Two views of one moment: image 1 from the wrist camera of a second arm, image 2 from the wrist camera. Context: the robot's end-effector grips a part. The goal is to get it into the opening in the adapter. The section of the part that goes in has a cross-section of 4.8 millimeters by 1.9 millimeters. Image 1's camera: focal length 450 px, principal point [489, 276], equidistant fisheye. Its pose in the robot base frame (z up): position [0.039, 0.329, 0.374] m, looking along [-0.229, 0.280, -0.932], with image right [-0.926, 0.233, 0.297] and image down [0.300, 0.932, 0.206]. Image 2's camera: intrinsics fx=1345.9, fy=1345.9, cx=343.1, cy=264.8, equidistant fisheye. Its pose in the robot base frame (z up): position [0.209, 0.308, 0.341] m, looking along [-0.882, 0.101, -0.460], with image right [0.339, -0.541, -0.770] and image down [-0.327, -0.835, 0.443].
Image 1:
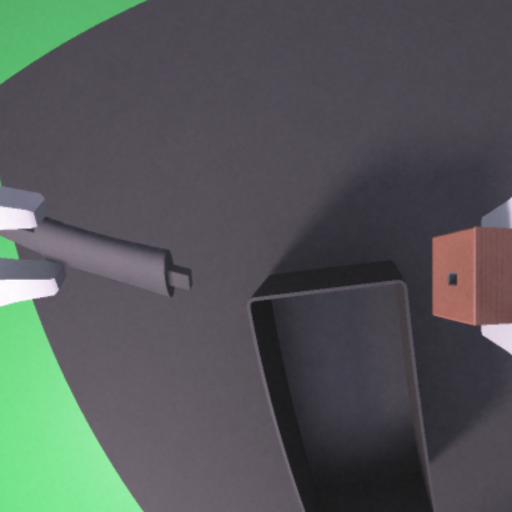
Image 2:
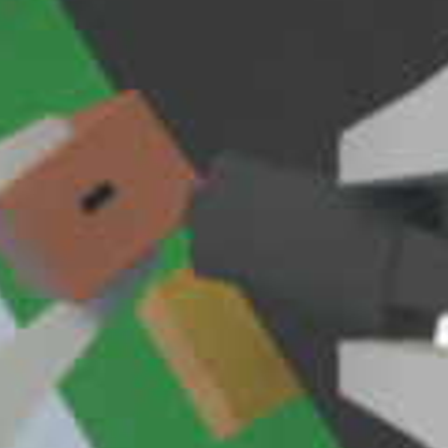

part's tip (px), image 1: [190, 279]
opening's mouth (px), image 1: [452, 278]
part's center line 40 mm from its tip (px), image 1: [42, 238]
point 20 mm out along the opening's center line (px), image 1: [367, 279]
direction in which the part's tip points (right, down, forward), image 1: [0.91, 0.22, 0.36]
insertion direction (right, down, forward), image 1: [0.90, 0.00, 0.44]
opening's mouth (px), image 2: [98, 198]
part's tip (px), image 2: [192, 207]
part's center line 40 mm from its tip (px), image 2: [415, 267]
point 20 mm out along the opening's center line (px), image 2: [130, 196]
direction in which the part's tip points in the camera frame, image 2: [-0.56, -0.16, 0.81]
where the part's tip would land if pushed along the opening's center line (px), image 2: [82, 210]
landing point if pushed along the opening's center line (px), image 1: [457, 279]
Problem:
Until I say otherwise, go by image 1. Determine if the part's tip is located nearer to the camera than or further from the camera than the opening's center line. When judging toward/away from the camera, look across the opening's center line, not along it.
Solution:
nearer
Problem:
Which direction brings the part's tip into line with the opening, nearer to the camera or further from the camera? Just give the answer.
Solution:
further
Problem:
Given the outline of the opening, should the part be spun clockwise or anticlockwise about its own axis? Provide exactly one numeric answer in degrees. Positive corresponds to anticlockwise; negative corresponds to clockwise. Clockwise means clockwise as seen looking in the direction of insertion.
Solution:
-41
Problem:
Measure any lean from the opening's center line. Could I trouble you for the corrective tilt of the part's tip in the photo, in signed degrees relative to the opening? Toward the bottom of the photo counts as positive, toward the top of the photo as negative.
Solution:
-13°
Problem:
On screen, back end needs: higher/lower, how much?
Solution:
Lower, 13°
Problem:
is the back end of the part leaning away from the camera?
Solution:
yes
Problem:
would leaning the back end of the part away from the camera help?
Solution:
no
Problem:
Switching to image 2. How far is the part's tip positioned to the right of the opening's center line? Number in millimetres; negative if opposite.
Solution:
-2.5
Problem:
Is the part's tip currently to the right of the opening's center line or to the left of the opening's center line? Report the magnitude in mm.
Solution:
left, 2.5 mm
